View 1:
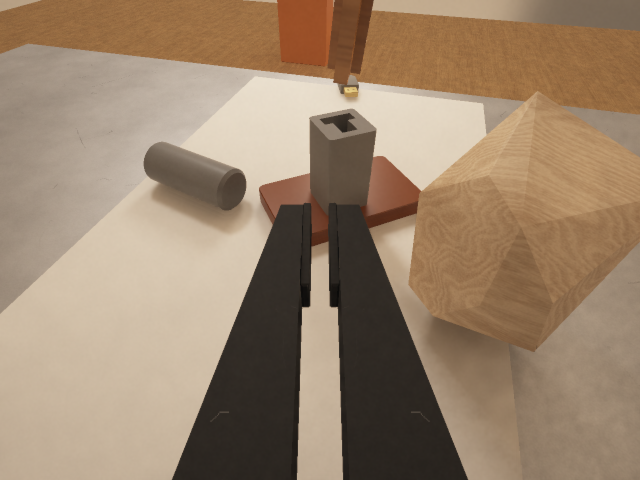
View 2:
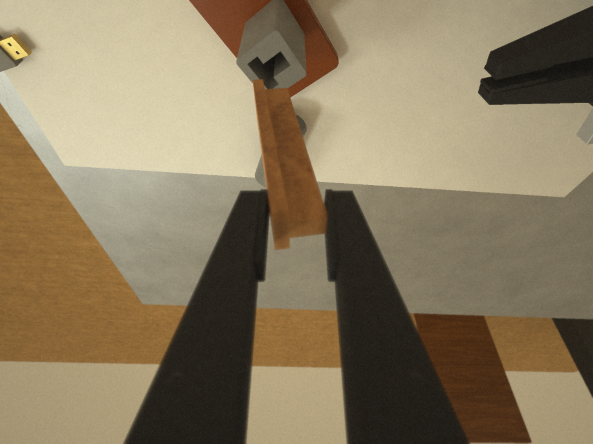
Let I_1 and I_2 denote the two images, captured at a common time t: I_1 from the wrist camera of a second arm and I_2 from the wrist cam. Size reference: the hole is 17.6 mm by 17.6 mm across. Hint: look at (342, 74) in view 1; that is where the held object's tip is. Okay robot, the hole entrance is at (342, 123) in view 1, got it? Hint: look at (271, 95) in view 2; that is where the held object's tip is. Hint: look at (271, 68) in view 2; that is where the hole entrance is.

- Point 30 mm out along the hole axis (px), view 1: (345, 60)
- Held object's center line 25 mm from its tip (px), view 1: (351, 15)
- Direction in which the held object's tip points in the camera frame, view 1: [-0.08, 0.58, 0.81]
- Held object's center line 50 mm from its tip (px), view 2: (284, 156)
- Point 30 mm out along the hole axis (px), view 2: (268, 100)
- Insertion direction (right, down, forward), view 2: [0.00, -0.79, 0.62]
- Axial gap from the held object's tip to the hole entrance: 23.9 mm
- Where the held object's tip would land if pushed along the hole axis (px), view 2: (273, 70)
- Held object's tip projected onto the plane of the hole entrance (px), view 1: (340, 123)
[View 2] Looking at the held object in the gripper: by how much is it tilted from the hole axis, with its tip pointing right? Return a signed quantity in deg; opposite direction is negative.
-8
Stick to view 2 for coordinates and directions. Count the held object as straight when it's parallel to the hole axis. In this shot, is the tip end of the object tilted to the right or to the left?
It's tilted to the left.
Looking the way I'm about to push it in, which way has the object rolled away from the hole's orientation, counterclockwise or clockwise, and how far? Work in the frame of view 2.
Clockwise, 35°.
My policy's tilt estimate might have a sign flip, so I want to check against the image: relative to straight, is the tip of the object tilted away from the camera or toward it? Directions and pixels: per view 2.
The tip is tilted away from the camera.
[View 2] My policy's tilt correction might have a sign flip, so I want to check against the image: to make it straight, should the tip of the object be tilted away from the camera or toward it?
The tip should be tilted toward the camera.
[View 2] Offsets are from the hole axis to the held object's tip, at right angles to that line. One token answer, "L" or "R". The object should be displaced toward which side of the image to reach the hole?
L
